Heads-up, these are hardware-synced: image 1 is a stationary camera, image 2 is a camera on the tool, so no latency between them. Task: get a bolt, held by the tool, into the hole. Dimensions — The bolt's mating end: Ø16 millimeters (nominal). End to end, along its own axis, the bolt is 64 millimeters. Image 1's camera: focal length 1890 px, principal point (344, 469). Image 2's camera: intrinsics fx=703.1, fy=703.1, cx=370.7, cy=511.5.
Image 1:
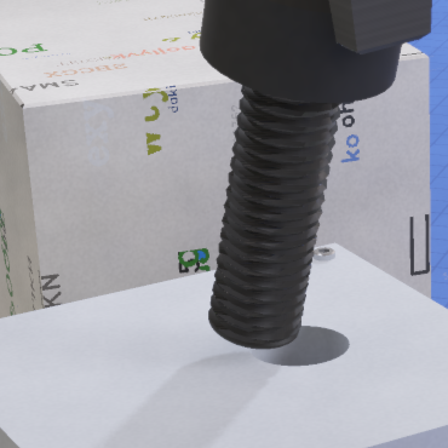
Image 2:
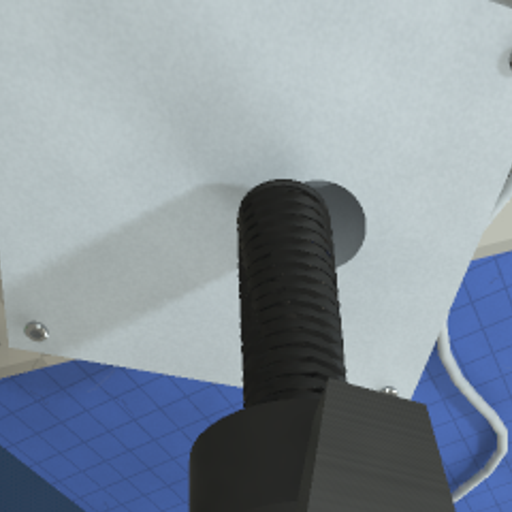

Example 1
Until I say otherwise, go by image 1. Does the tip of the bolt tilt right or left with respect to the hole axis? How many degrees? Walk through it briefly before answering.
Tip at (253, 325)
50 mm back along its center line: (299, 48)
If it were straight, that would be at (237, 28)
The difference has a component of 60.9 px right
At about 6.51 px/mm, that's 60.9 / 6.51 = 9.4 mm
Its back end leans asin(9.4 / 50) = 11° that way, so its tip points left
So: 11 degrees left
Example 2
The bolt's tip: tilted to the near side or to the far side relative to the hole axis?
Far side
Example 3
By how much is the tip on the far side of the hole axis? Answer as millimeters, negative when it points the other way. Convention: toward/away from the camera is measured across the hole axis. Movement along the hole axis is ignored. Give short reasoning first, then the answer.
Image 1: tip at (253, 325), hole at (299, 345)
Image 2: tip at (283, 216), hole at (319, 227)
Let g be the gap along the axis, d the offset away from image 1's camera, and s the offset to the right in image 1
s ≈ -7.4 mm
In image 1 it looks 3.6 mm out along the axis: 0.92 g + 0.4 d + 0.01 s = 3.6
In image 2 it looks -2.1 mm out along the axis: 0.47 g - 0.64 d + 0.61 s = -2.1
Solving: g = 4.3 mm, d = -0.6 mm
So: -0.6
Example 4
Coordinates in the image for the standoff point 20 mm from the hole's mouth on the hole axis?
(294, 233)
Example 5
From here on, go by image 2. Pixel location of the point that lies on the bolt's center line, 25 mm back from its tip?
(291, 331)
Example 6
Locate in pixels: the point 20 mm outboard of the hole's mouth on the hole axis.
(322, 290)
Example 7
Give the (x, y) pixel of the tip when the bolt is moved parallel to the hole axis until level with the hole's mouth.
(283, 203)
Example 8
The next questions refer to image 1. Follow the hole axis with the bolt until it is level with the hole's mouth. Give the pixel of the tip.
(255, 349)
